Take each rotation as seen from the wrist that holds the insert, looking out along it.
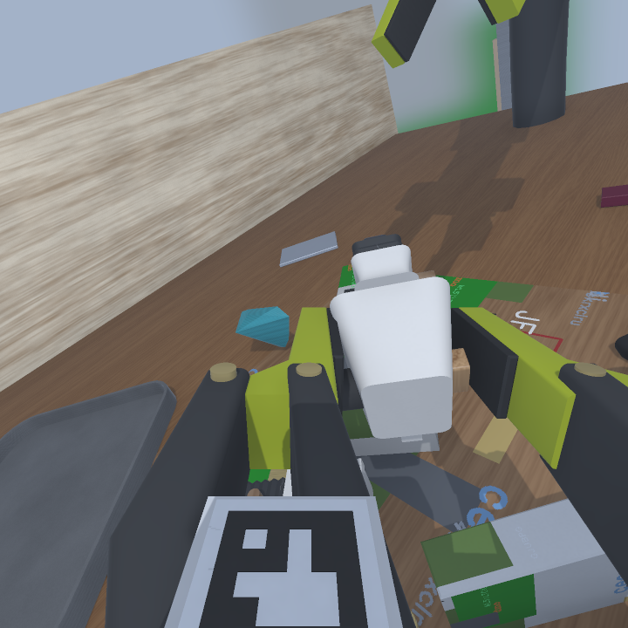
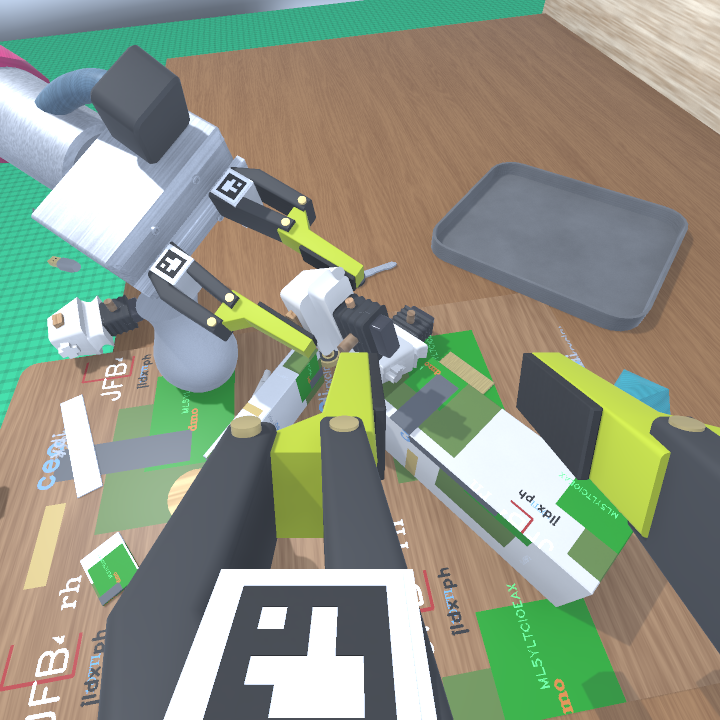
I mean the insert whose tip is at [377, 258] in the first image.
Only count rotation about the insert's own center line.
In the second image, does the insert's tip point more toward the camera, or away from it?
Toward

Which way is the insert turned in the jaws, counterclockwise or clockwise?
Counterclockwise

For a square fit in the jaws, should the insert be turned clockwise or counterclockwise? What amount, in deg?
Clockwise, 14.3 degrees
